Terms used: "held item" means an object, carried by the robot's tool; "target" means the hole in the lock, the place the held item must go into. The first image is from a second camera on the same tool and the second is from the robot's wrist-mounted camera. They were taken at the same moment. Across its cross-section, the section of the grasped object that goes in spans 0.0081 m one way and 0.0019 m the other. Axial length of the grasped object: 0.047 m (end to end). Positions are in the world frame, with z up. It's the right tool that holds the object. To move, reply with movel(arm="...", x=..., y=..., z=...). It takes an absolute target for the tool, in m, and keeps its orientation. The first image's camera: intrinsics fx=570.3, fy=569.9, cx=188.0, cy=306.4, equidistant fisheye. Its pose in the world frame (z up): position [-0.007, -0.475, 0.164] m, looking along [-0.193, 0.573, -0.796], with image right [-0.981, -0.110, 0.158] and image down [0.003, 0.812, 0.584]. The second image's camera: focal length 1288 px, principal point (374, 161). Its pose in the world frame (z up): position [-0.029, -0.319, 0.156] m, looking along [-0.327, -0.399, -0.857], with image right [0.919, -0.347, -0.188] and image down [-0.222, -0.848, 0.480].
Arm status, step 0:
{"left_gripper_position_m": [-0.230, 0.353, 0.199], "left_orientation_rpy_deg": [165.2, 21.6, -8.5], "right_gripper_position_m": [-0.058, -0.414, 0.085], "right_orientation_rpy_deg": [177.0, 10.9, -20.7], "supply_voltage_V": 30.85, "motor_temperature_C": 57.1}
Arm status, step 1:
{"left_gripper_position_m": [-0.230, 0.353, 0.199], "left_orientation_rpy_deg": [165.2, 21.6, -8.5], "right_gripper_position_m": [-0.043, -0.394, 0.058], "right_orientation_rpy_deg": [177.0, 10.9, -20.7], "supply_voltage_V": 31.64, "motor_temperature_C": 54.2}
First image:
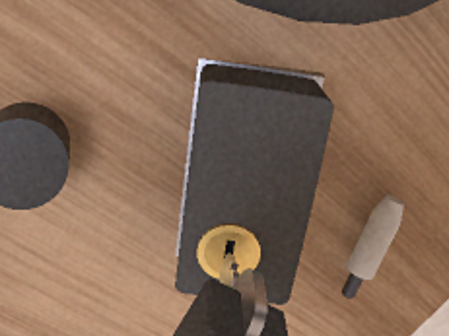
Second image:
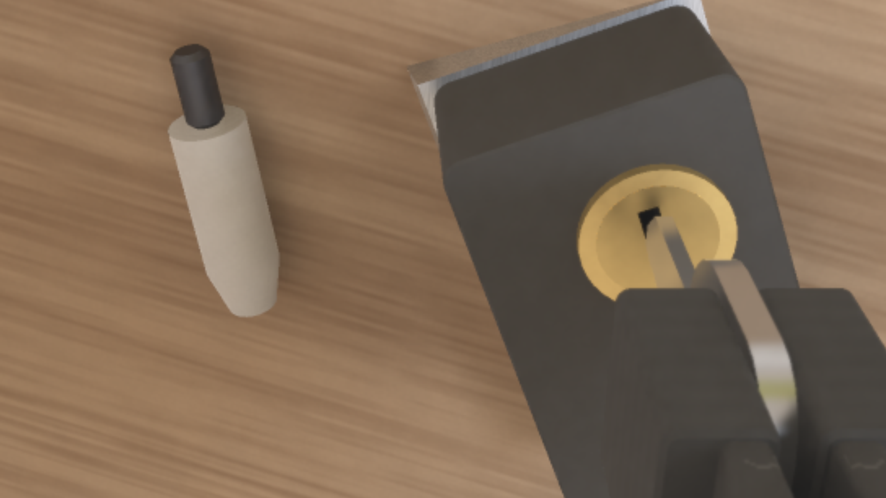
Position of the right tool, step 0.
[-0.058, -0.414, 0.085]
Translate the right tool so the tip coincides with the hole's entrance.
movel(arm="right", x=-0.043, y=-0.395, z=0.058)
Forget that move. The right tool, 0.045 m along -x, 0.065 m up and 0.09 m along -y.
movel(arm="right", x=-0.088, y=-0.484, z=0.123)
